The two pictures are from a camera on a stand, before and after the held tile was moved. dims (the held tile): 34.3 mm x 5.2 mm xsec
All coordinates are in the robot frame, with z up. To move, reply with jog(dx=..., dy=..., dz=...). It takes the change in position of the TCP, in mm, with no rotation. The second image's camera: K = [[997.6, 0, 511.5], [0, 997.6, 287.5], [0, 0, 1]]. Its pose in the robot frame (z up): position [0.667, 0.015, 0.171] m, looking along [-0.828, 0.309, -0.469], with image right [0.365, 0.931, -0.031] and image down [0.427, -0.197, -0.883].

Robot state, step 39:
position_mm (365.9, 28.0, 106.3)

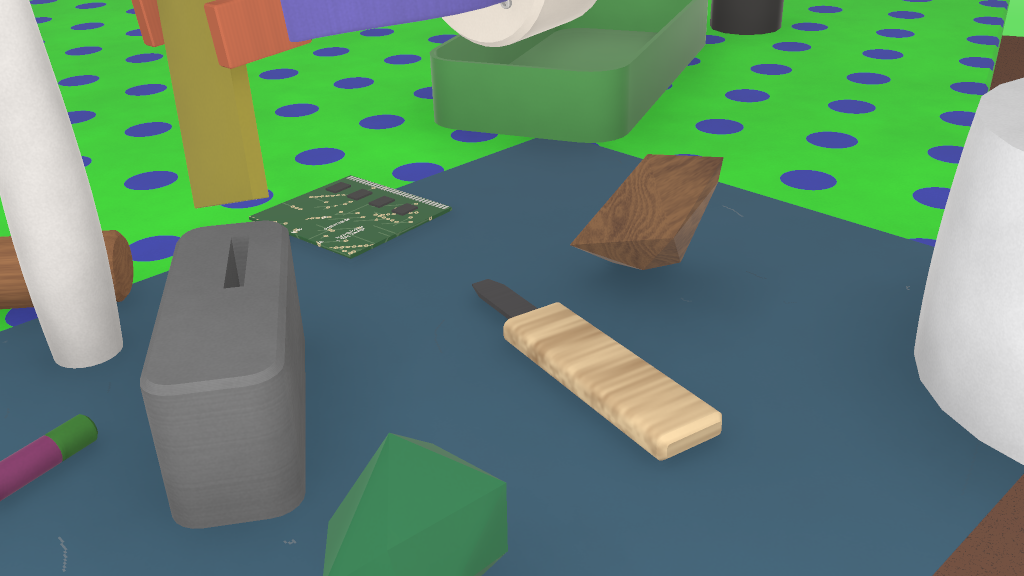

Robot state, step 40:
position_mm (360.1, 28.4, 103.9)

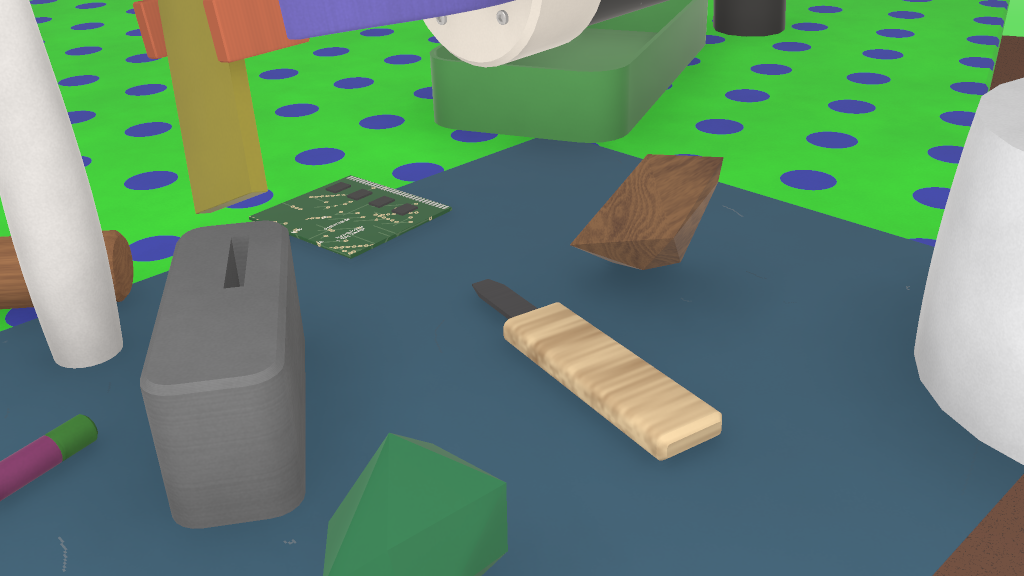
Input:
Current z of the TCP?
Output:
103.9 mm
